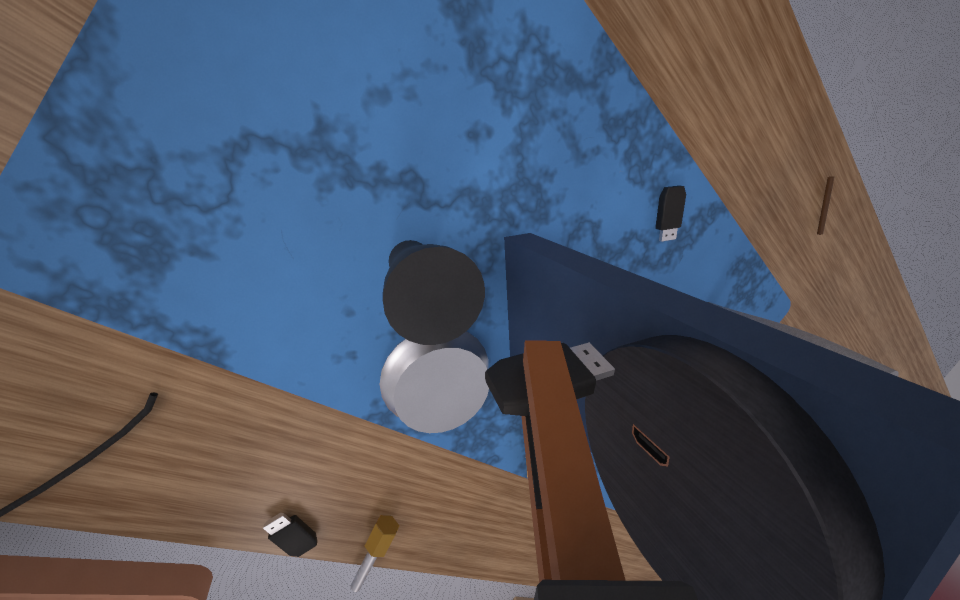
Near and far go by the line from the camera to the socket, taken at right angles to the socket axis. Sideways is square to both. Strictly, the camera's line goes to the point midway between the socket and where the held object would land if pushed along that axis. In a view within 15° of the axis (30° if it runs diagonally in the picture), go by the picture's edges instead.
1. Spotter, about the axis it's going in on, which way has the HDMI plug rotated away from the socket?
Clockwise

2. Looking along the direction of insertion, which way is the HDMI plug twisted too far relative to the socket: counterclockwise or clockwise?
clockwise

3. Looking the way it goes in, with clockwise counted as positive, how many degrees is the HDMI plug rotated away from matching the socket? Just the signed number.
+11.6

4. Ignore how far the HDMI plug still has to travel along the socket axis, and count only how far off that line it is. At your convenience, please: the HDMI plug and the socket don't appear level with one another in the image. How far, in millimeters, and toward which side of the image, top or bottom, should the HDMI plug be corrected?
Toward the bottom, 30.2 mm

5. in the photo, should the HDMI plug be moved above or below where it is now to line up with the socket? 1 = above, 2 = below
2

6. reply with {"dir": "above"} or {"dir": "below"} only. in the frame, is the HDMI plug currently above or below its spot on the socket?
{"dir": "above"}
